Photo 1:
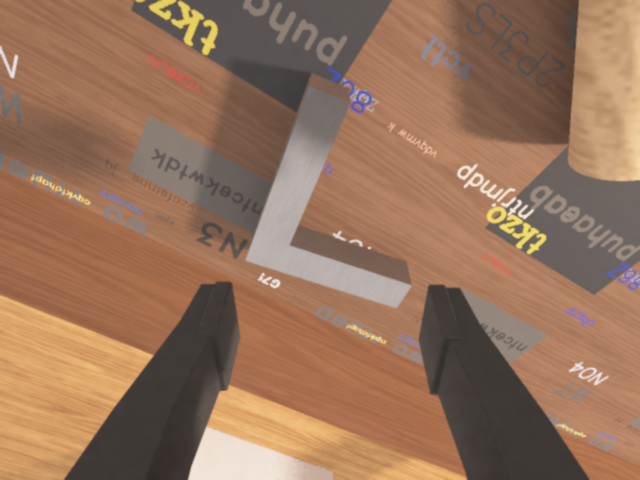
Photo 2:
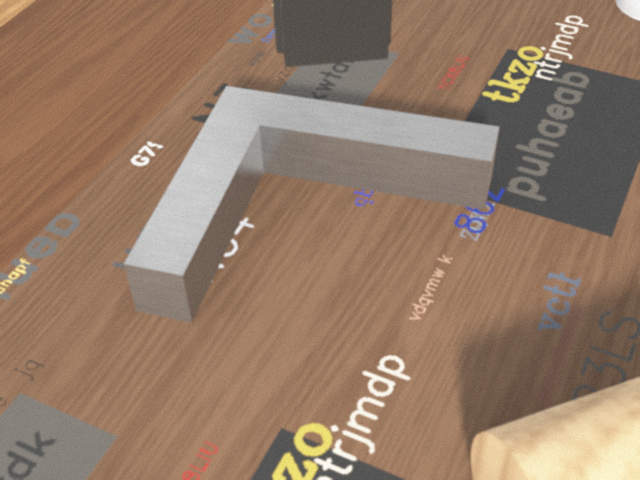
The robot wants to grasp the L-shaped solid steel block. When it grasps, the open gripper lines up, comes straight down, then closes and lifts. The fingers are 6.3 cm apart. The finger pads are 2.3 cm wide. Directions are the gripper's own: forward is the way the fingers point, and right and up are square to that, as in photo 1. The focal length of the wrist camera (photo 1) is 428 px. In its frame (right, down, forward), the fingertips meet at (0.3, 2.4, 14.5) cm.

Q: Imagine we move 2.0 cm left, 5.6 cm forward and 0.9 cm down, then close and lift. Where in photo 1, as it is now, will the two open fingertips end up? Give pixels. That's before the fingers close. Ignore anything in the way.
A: (219, 238) and (355, 240)

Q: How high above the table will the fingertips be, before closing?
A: 2.8 cm

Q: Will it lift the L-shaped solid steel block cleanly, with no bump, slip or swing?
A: No.
